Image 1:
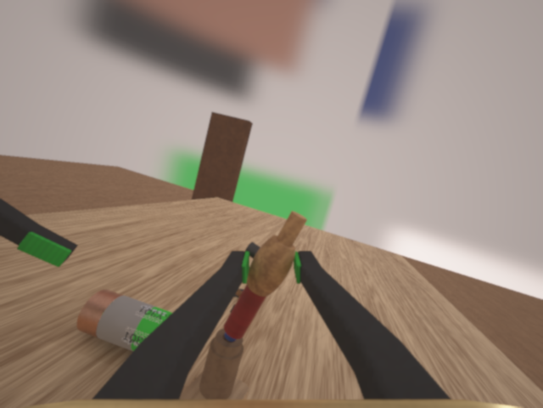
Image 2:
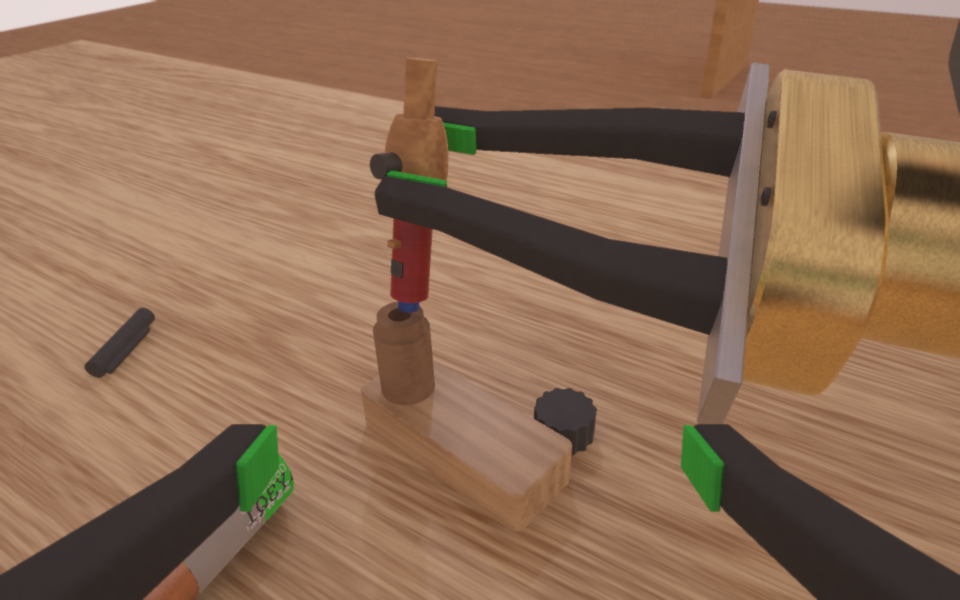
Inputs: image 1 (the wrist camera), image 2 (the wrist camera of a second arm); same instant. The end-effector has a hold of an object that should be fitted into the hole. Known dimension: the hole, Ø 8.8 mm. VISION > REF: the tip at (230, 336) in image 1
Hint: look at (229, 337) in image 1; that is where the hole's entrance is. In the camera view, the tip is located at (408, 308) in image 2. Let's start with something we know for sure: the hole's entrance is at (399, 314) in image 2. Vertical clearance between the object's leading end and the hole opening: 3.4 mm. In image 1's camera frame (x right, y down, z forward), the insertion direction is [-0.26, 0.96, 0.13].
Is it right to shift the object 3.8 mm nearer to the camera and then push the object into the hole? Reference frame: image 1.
No. That move goes the wrong way. Swing the object's tail end 13.2 degrees to the left and 2.2 degrees further from the camera, pivoting on its tip. Move the object 3.8 mm further from the camera. Then guide it straight in.
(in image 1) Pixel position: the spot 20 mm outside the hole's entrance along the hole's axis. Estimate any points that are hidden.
(237, 308)
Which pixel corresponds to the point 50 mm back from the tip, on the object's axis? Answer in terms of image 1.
(269, 268)
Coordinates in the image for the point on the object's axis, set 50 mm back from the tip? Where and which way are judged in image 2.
(415, 172)
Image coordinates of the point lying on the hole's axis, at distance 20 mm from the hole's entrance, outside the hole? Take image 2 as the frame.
(394, 268)
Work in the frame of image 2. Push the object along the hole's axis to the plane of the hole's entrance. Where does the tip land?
(409, 316)
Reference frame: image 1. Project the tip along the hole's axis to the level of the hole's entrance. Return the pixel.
(228, 341)
